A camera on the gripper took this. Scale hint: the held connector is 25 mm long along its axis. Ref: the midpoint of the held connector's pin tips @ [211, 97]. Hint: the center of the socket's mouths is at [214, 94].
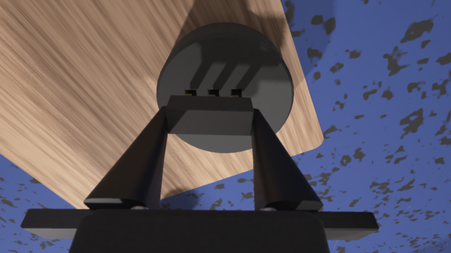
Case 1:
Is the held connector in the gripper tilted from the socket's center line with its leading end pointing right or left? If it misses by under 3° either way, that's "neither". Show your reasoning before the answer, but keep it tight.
Leading end at [211, 97]
20 mm back along its center line: [210, 117]
If it were straight, that would be at [209, 119]
The difference has a component of 0.7 px right
At about 2.22 px/mm, that's 0.7 / 2.22 = 0.3 mm
Its back end leans asin(0.3 / 20) = 1° that way, so its leading end points left
Answer: neither
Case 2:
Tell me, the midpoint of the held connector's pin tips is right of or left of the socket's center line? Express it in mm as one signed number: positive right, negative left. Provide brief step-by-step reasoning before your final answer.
Leading end at [211, 97], socket at [214, 94]
Gap along the axis ≈ 2.6 mm
Pushed straight in, it lands at [211, 95]
Its miss has a component of 2.4 px left
Scale that way ≈ 1.9 px/mm
Offset = 2.4 / 1.9 = 1.3 mm
Answer: -1.3
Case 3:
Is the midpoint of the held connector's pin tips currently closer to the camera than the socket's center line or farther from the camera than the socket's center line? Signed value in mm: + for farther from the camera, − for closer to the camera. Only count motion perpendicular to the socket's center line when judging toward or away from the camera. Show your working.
Leading end at [211, 97], socket at [214, 94]
Gap along the axis ≈ 2.6 mm
Pushed straight in, it lands at [211, 95]
Its miss has a component of 1.2 px farther from the camera
Scale that way ≈ 1.67 px/mm
Offset = 1.2 / 1.67 = 0.7 mm
Answer: +0.7
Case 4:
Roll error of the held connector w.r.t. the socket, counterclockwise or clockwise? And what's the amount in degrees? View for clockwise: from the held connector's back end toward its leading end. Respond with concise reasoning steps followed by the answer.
Across its leading end, its midline runs from [184, 96] to [238, 98]
Matched to the socket, that would run from [184, 98] to [238, 97]
So it's rolled about 4° clockwise
Answer: 4° clockwise
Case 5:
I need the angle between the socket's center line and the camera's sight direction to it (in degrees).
29
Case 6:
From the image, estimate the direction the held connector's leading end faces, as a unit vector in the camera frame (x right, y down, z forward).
[-0.02, -0.54, 0.84]
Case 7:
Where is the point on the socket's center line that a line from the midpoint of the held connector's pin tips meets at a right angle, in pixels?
[214, 96]
